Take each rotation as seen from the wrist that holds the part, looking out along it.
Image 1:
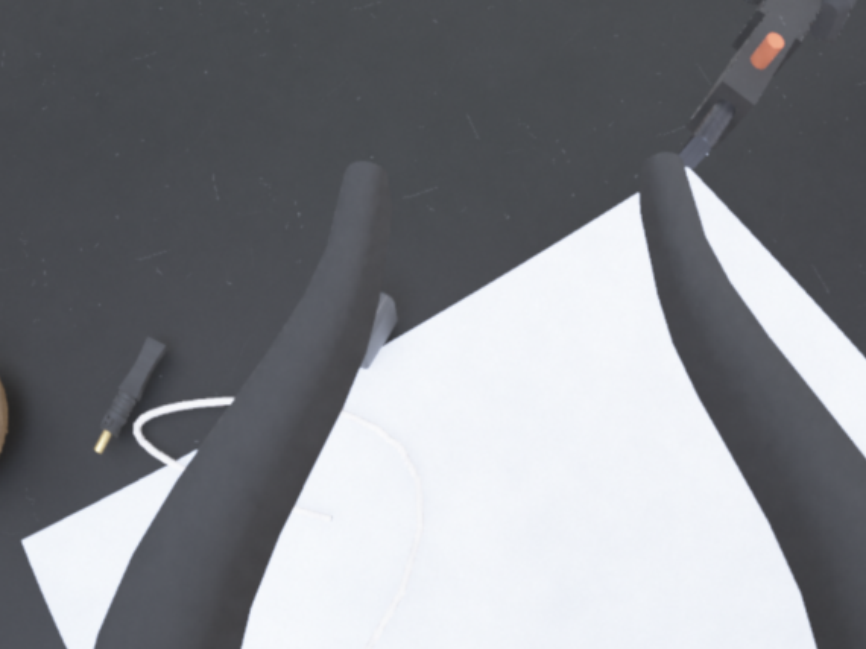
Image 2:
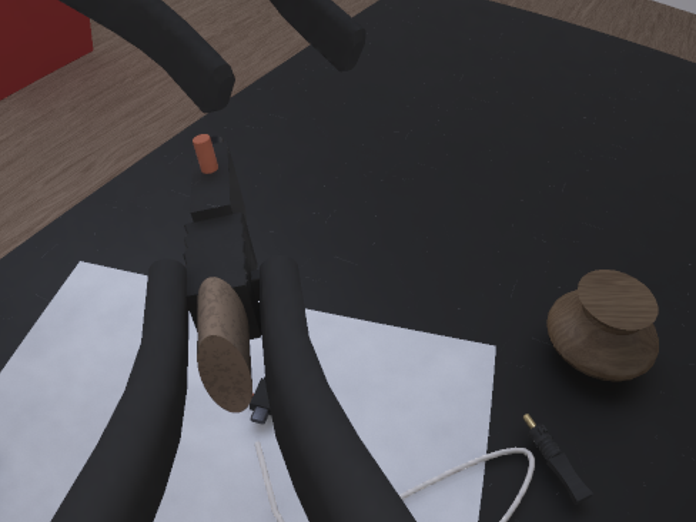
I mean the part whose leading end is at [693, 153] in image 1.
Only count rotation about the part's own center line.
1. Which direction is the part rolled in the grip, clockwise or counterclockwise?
Counterclockwise
